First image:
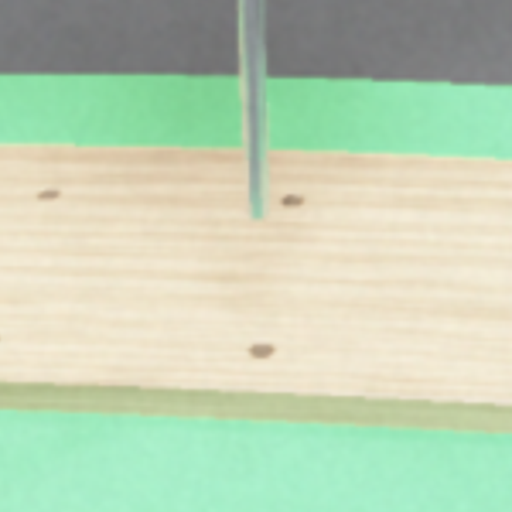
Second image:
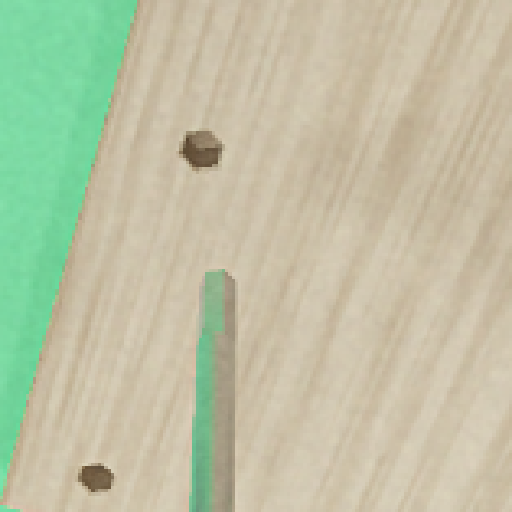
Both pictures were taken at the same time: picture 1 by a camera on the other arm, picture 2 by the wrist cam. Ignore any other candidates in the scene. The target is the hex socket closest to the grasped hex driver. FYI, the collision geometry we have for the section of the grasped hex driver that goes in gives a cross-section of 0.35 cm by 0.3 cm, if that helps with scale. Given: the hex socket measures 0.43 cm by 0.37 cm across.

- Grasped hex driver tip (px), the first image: (258, 215)
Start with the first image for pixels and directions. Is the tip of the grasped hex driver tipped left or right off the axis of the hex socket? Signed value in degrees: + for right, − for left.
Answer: -0.3
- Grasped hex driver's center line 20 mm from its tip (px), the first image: (253, 90)
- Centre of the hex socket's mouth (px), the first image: (261, 348)
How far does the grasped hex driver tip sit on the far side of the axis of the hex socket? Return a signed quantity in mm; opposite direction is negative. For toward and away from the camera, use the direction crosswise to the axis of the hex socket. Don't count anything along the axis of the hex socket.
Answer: 3
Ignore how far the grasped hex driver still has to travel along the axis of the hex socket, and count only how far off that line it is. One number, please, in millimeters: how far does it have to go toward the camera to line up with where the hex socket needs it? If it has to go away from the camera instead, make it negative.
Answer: +3 mm
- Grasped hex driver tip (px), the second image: (218, 283)
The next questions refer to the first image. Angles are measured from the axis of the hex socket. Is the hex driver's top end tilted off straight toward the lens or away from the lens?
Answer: Away from the lens, 1.9 degrees.
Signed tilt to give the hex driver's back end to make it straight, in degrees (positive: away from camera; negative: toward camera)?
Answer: -1.9°
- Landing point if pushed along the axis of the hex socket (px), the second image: (229, 161)
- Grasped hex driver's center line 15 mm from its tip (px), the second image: (215, 383)
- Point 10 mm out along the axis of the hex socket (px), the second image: (196, 204)
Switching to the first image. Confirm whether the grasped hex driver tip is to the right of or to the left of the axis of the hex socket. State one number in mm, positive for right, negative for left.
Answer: 0
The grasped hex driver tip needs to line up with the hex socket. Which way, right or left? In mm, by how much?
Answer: 0 mm
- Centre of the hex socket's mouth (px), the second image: (202, 151)
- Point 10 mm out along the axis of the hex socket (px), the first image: (258, 294)
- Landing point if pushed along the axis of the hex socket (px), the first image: (263, 337)
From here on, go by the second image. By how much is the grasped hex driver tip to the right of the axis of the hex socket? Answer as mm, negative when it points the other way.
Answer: 3
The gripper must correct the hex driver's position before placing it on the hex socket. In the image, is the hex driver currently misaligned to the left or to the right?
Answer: To the right
